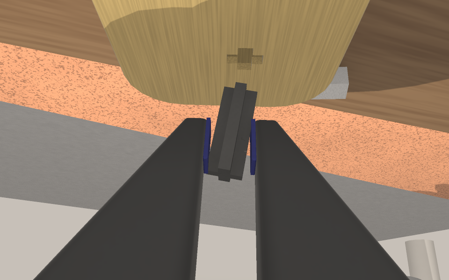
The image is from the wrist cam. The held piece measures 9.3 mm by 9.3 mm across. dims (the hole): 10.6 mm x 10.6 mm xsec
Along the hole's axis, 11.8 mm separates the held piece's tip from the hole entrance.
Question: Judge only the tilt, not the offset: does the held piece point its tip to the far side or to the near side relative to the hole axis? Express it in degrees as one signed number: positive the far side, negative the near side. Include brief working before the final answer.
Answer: Tip at (240, 91)
20 mm back along its center line: (227, 157)
If it were straight, that would be at (239, 158)
The difference has a component of 0.2 px to the near side
At about 1.41 px/mm, that's 0.2 / 1.41 = 0.1 mm
Its tail end leans asin(0.1 / 20) = 0° that way
Final answer: 0
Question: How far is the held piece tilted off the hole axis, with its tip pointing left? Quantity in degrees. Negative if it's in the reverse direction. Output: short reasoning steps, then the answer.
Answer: Tip at (240, 91)
20 mm back along its center line: (227, 157)
If it were straight, that would be at (239, 158)
The difference has a component of 11.7 px left
At about 3.86 px/mm, that's 11.7 / 3.86 = 3.0 mm
Its tail end leans asin(3.0 / 20) = 9° that way, so its tip points right
Final answer: -9
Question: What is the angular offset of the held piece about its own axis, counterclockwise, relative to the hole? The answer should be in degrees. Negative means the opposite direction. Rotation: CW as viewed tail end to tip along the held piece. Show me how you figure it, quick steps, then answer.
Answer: Across its tip, its midline runs from (224, 89) to (257, 94)
Matched to the hole, that would run from (224, 89) to (257, 94)
So it's rolled about 0°
Final answer: 0
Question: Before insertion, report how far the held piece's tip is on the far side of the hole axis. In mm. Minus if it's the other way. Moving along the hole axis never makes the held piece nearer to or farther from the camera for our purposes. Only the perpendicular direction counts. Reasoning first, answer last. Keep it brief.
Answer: Tip at (240, 91), hole at (244, 59)
Gap along the axis ≈ 11.8 mm
Pushed straight in, it lands at (241, 57)
Its miss has a component of 2.2 px to the near side
Scale that way ≈ 2.06 px/mm
Offset = 2.2 / 2.06 = 1.1 mm
Final answer: -1.1
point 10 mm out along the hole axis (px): (244, 88)
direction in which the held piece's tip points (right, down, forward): [0.19, -0.90, 0.40]
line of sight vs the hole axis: 54°
